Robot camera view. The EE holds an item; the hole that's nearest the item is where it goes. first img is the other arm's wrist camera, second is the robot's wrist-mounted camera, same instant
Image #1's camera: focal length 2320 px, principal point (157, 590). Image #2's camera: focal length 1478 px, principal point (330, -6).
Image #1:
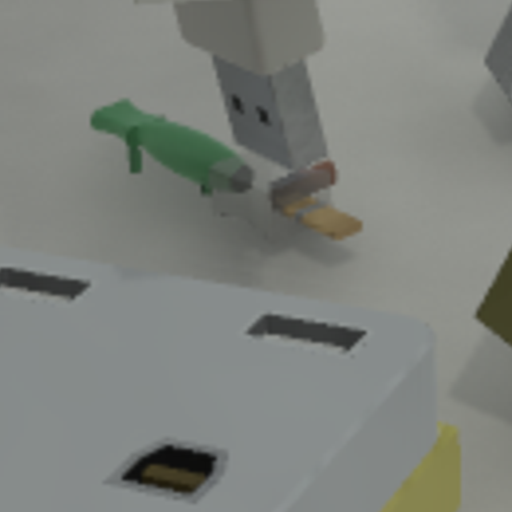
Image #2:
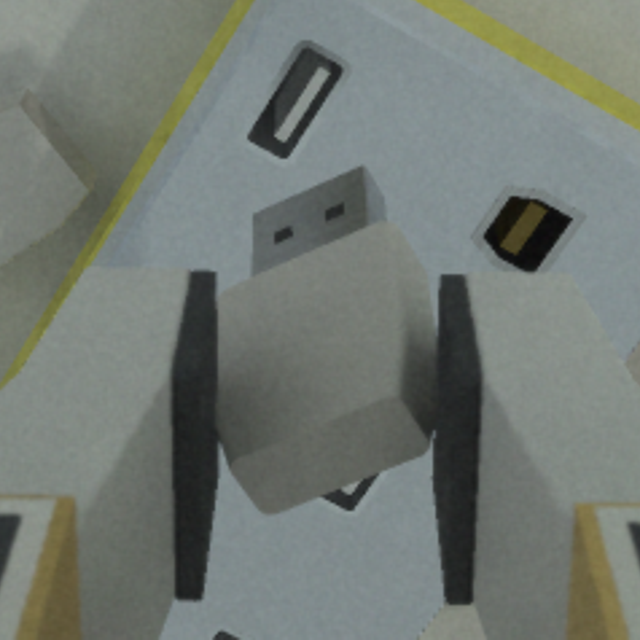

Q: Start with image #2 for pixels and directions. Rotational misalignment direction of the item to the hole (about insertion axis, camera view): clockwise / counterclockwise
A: clockwise
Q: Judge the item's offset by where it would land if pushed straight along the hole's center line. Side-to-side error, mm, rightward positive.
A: 2 mm
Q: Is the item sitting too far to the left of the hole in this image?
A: No
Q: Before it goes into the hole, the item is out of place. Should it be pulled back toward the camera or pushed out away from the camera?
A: Pulled back
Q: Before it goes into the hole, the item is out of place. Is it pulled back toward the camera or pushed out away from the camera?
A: Pushed out
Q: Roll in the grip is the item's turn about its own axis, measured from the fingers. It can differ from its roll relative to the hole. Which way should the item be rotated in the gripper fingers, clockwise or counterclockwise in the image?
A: Clockwise
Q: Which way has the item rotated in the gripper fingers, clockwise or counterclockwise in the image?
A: Counterclockwise
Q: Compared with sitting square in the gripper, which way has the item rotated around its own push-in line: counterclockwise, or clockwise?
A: It has rotated counterclockwise, by 27.8 degrees.
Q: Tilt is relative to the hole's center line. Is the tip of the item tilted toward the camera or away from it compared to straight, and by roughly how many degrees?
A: Toward the camera, 9.9°
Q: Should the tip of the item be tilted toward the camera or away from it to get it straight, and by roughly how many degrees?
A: Away from the camera, 9.9°
